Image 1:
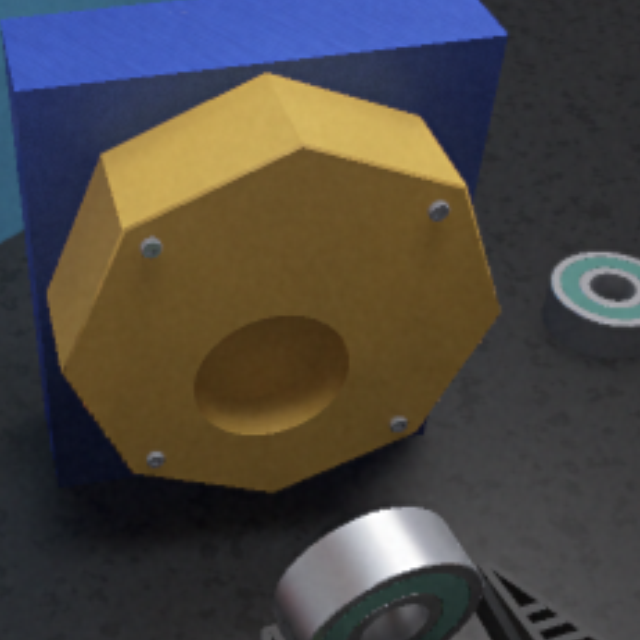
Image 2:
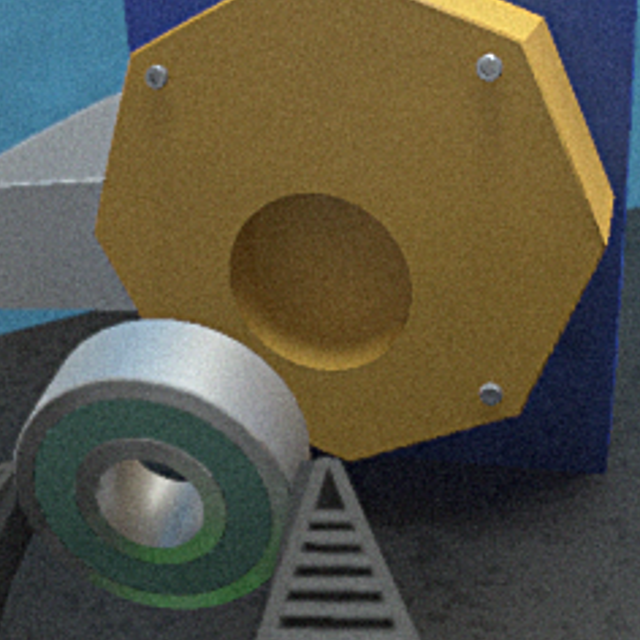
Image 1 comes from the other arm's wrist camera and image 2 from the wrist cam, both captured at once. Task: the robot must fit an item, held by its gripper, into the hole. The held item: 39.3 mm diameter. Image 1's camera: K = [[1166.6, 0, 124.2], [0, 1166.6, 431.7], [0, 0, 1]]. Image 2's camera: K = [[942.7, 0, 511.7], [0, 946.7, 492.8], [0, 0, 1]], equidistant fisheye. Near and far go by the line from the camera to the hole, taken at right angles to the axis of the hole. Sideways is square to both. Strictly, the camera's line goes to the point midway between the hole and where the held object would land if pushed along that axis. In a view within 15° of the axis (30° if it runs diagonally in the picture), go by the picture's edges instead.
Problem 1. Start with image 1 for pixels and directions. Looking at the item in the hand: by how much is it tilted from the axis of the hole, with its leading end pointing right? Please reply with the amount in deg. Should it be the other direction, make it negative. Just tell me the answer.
-8
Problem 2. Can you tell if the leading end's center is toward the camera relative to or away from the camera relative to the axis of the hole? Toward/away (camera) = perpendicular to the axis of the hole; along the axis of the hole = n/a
toward
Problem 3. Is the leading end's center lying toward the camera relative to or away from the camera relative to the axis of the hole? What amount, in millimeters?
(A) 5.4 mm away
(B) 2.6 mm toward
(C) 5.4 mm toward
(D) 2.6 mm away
C
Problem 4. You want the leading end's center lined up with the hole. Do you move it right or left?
left
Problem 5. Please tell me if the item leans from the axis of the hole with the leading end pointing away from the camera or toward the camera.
toward
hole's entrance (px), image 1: (271, 378)
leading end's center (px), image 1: (360, 572)
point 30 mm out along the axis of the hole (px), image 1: (304, 464)
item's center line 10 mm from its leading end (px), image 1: (384, 611)
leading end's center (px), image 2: (175, 441)
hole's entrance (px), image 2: (318, 284)
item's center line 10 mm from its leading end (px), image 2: (157, 485)
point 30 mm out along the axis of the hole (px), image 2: (265, 354)
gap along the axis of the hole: 66.8 mm
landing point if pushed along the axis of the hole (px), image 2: (319, 257)
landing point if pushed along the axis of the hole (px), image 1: (276, 359)
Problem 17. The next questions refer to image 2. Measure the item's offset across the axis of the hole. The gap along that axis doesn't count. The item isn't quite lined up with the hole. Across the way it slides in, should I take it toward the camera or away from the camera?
away
